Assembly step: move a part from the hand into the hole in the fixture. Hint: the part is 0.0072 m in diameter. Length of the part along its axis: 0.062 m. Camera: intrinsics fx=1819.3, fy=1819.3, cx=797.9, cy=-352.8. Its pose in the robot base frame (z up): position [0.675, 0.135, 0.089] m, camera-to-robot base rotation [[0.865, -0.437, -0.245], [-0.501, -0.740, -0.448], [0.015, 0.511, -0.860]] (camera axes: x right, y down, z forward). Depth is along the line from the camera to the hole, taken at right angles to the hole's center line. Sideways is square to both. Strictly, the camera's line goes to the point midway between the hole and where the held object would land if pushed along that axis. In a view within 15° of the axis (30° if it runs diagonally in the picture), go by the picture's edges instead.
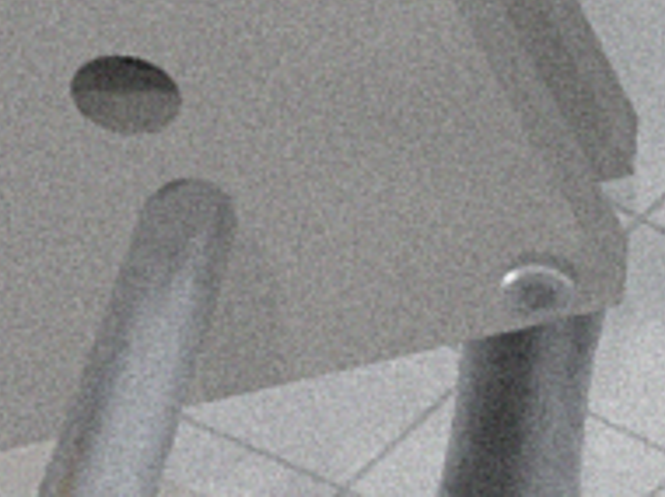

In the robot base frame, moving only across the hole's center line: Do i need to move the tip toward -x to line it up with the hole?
Yes
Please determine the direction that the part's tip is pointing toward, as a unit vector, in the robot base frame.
[0.05, 0.05, -1.00]
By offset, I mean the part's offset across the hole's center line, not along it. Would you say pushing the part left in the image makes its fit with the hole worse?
No
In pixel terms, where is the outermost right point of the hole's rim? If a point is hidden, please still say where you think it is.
[179, 111]
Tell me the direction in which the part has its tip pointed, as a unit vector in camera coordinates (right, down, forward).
[0.00, -0.57, 0.82]
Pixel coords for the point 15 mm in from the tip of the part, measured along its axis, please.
[140, 365]
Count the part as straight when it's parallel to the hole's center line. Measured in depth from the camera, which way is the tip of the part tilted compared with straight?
Toward the camera
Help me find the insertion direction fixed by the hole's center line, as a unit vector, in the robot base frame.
[0.00, 0.00, -1.00]
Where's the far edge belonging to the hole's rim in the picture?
[112, 131]
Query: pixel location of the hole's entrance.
[126, 95]
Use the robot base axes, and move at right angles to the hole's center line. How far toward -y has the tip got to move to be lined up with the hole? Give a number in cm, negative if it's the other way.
-0.59
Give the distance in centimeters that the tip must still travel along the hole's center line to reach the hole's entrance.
0.73 cm
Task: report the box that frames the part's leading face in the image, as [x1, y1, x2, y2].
[177, 174, 221, 203]
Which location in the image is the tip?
[199, 189]
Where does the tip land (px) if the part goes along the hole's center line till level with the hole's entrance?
[224, 118]
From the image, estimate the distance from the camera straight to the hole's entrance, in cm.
15.6 cm
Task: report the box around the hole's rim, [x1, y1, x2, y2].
[70, 55, 181, 135]
